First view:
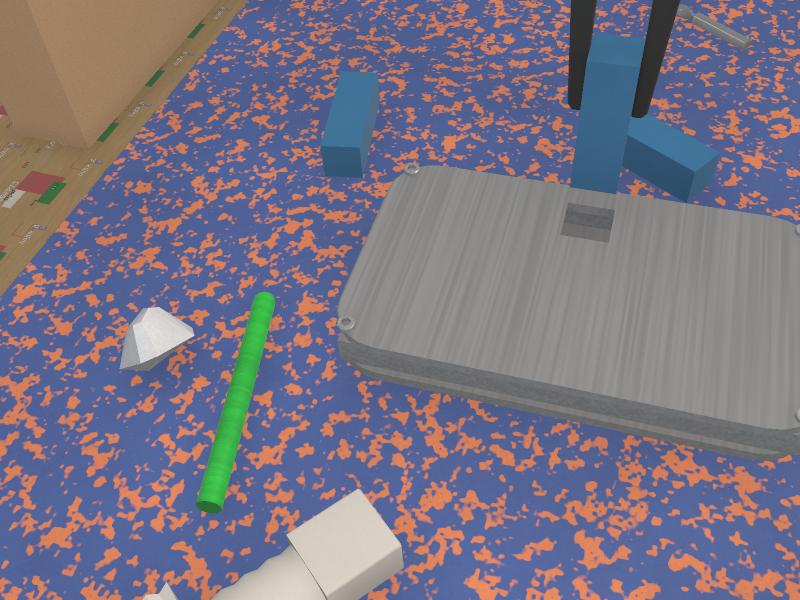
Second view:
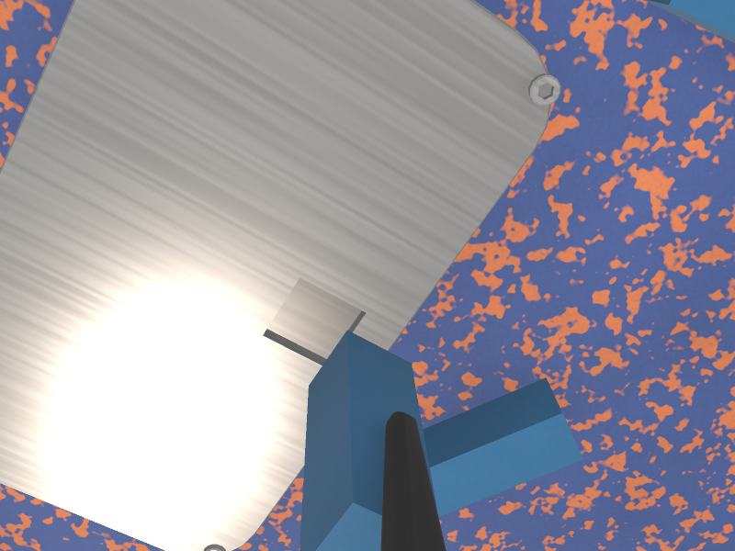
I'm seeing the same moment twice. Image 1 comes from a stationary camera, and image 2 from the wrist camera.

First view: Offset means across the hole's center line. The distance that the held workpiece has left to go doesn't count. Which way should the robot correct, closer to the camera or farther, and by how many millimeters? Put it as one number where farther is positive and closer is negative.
-10.3 mm
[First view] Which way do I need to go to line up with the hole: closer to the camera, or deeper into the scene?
Closer to the camera.
